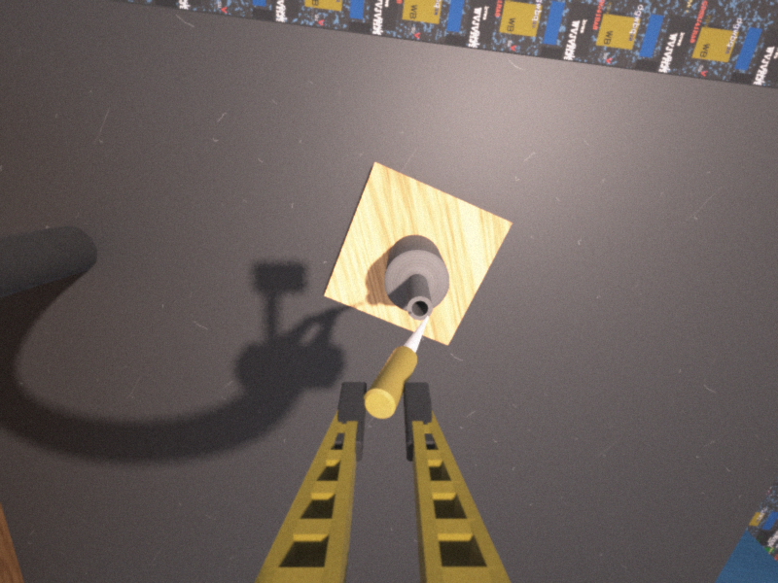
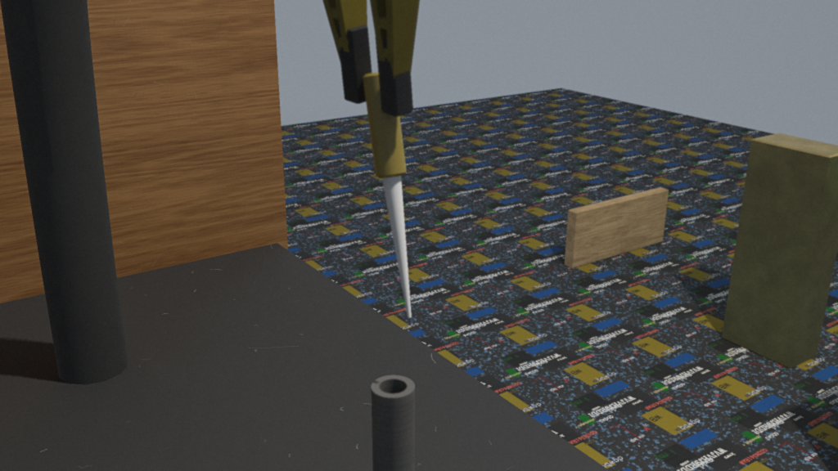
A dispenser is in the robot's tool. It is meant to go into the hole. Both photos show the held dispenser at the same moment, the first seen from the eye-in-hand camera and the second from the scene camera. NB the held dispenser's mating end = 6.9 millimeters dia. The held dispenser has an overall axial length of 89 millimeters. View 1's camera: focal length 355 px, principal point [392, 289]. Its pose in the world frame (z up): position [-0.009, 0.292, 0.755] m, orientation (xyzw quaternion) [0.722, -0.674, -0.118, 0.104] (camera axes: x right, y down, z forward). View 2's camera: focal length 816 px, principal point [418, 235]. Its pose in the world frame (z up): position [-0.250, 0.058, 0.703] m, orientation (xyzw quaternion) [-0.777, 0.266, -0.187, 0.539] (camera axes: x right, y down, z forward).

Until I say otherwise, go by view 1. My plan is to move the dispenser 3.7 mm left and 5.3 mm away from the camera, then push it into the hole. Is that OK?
Not yet. Tilt the dispenser's tail end 13° right and 5° away from the camera, pivoting on its tip. Then make that move, and slide it straight in.
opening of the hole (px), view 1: [419, 308]
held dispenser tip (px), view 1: [427, 317]
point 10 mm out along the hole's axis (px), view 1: [420, 314]
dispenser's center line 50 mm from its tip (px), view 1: [406, 354]
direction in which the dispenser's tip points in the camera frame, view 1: [0.27, -0.25, 0.93]
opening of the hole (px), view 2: [393, 386]
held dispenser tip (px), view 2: [409, 317]
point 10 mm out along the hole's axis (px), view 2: [392, 362]
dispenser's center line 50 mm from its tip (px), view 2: [392, 183]
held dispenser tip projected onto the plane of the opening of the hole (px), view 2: [409, 383]
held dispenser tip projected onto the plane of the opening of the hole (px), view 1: [424, 300]
